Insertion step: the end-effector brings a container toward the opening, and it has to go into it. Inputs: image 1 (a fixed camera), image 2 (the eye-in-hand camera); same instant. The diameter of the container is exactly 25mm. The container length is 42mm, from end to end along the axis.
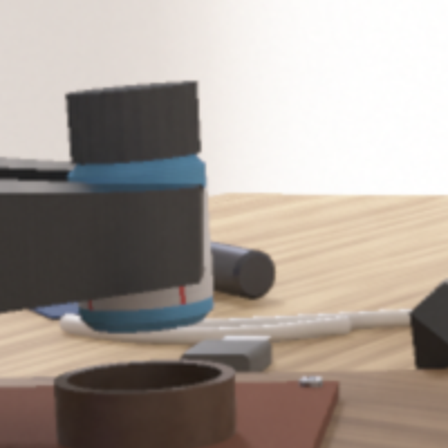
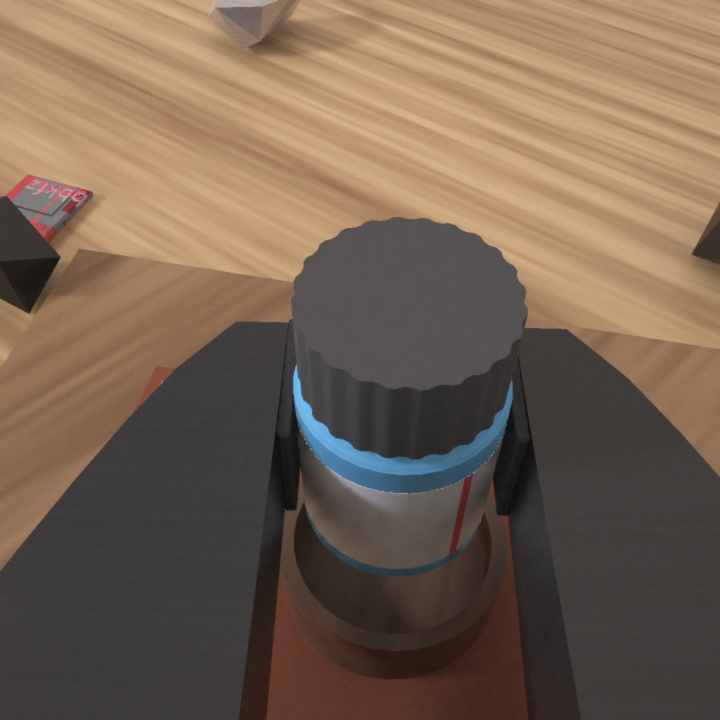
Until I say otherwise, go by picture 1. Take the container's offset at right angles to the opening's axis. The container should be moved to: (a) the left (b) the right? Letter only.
a

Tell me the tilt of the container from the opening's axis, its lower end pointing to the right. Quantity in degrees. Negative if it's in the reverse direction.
2

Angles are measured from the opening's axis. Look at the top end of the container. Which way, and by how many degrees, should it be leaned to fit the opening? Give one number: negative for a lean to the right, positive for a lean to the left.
-2°

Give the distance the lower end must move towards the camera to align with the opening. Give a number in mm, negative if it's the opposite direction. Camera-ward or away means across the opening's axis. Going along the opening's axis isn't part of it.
0.2

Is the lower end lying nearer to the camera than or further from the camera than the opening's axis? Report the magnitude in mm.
0.2 mm further
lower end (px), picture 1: [147, 323]
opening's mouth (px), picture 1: [144, 375]
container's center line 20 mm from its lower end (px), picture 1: [139, 212]
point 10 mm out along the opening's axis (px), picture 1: [142, 321]
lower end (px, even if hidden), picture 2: [393, 498]
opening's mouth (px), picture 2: [392, 537]
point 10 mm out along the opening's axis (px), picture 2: [395, 502]
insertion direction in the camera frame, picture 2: [-0.01, 0.65, 0.76]
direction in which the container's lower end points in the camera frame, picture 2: [-0.01, 0.63, 0.78]
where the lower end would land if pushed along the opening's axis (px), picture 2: [391, 531]
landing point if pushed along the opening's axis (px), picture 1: [148, 375]
